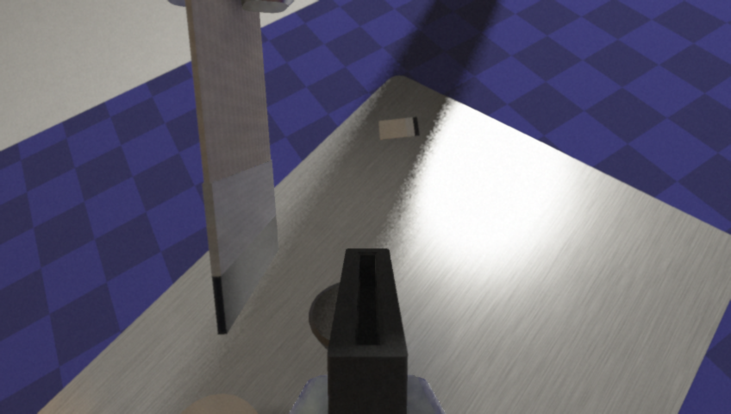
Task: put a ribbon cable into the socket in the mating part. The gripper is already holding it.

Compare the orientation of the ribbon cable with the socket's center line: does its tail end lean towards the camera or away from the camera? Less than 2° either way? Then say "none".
none
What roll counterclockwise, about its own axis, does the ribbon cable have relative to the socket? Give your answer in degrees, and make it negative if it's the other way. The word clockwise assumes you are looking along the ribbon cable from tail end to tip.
2
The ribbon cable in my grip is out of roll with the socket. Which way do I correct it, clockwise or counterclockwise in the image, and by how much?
Clockwise, by 2°.
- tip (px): [256, 281]
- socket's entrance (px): [367, 285]
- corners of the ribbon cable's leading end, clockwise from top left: [273, 250], [278, 250], [228, 332], [218, 332]
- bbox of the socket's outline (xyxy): [354, 252, 380, 342]
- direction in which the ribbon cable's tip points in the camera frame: [0.04, 0.99, 0.17]
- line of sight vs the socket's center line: 69°
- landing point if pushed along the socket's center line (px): [256, 289]
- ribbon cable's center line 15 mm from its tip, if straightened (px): [248, 108]
